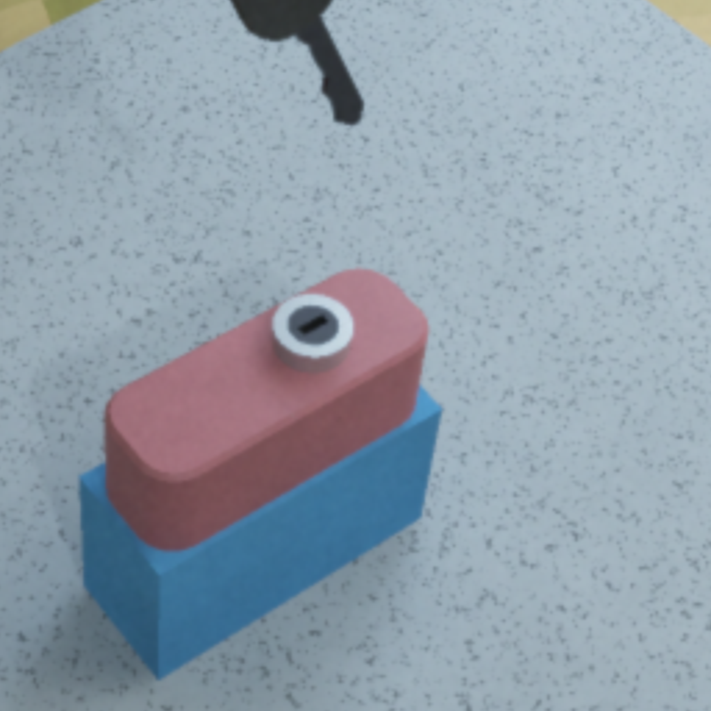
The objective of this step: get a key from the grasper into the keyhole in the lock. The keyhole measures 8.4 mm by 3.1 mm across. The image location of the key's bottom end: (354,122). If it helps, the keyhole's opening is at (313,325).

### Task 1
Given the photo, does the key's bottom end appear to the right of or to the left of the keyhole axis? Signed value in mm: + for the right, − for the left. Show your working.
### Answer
Lower end at (354,122), keyhole at (313,325)
Gap along the axis ≈ 81.3 mm
Pushed straight in, it lands at (328,348)
Its miss has a component of 17.4 px to the right
Scale that way ≈ 3.87 px/mm
Offset = 17.4 / 3.87 = 4.5 mm
Answer: 4.5
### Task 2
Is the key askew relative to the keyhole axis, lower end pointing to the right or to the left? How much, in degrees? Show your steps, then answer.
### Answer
Lower end at (354,122)
30 mm back along its center line: (299,13)
If it were straight, that would be at (366,21)
The difference has a component of 67.9 px to the left
At about 4.66 px/mm, that's 67.9 / 4.66 = 14.6 mm
Its tail end leans asin(14.6 / 30) = 29° that way, so its lower end points to the right
Answer: right, 29°
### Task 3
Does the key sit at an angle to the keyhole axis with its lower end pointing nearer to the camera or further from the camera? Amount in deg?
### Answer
nearer, 11°
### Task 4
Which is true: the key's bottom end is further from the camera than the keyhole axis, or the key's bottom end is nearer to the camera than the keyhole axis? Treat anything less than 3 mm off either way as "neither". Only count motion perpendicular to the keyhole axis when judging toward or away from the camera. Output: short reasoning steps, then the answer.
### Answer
Lower end at (354,122), keyhole at (313,325)
Gap along the axis ≈ 81.3 mm
Pushed straight in, it lands at (328,348)
Its miss has a component of 21.2 px nearer to the camera
Scale that way ≈ 2.99 px/mm
Offset = 21.2 / 2.99 = 7.1 mm
Answer: nearer
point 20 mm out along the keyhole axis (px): (318,274)
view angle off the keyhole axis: 40°
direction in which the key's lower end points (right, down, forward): [0.39, 0.72, 0.58]
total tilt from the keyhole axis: 31°
